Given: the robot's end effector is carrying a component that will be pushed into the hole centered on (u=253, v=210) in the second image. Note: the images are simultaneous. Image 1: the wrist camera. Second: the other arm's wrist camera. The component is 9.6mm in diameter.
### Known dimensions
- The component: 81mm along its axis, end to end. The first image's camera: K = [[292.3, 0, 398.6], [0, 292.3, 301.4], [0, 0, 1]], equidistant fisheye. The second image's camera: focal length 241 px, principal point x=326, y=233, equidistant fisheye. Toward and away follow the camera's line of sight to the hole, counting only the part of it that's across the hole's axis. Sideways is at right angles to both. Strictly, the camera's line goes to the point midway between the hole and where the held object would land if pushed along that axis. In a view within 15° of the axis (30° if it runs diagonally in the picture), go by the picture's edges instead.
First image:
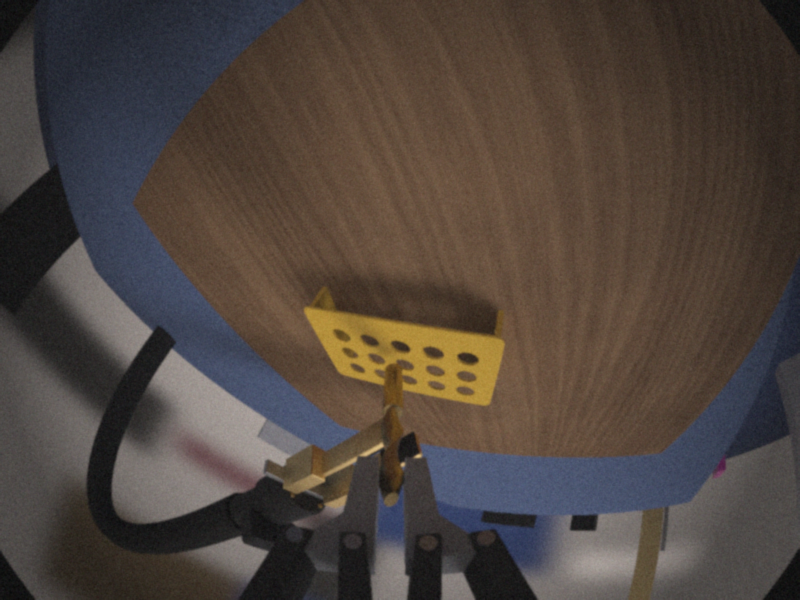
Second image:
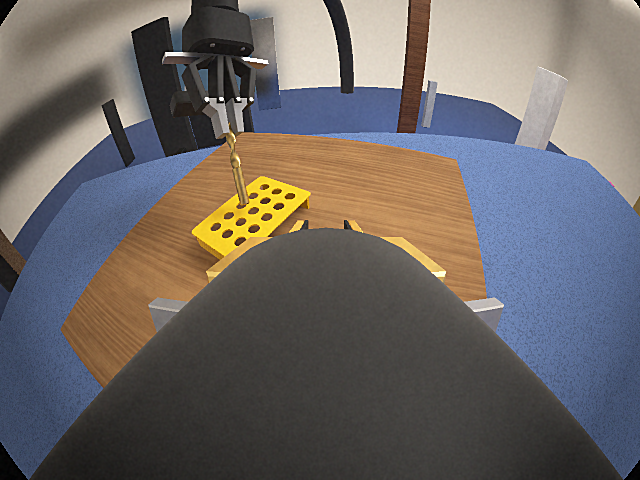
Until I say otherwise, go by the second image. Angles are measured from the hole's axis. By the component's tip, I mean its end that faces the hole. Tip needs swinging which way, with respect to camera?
Away from the camera.

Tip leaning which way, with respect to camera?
Toward the camera.

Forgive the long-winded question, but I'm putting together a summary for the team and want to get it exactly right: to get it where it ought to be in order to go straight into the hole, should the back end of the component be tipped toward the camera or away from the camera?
Toward

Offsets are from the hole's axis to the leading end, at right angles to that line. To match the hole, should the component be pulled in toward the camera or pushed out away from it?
Pulled in

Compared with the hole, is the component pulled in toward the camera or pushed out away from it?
Pushed out

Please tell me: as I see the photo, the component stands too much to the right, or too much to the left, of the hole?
Too much to the left

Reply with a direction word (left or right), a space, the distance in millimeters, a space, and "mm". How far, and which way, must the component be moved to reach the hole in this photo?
right 5.9 mm
